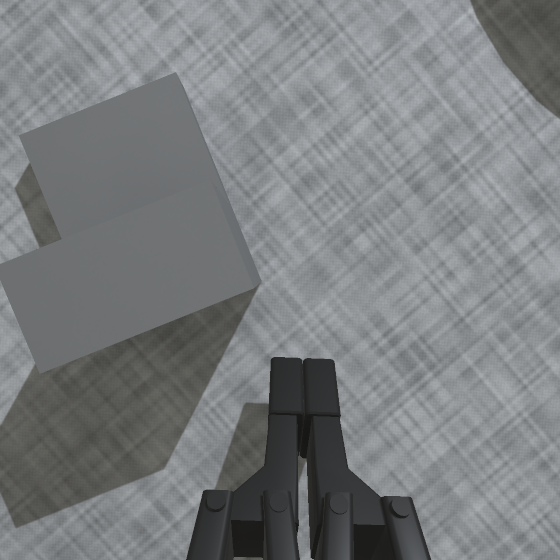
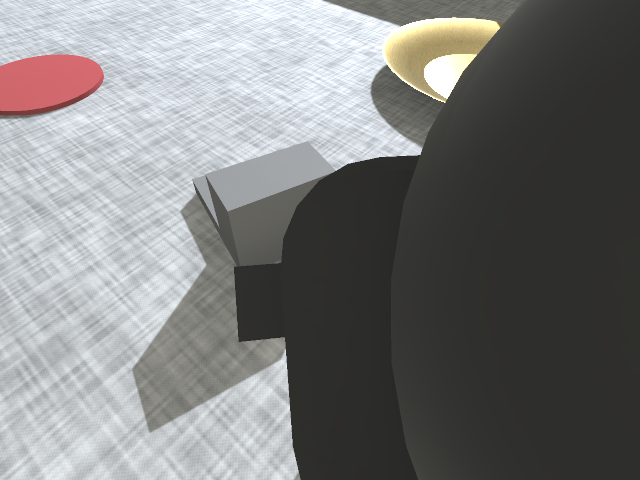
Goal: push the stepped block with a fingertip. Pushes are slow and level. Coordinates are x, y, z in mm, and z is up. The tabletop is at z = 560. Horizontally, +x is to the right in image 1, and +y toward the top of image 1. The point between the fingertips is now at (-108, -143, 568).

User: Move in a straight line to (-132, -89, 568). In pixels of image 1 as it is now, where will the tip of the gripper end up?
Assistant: (230, 228)

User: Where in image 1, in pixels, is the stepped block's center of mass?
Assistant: (147, 243)

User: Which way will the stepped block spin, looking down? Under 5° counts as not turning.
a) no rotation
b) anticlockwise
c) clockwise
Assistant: b

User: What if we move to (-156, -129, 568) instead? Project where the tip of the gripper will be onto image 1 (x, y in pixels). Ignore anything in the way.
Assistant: (162, 343)

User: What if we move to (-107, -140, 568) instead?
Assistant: (302, 372)

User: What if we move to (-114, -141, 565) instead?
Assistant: (282, 374)
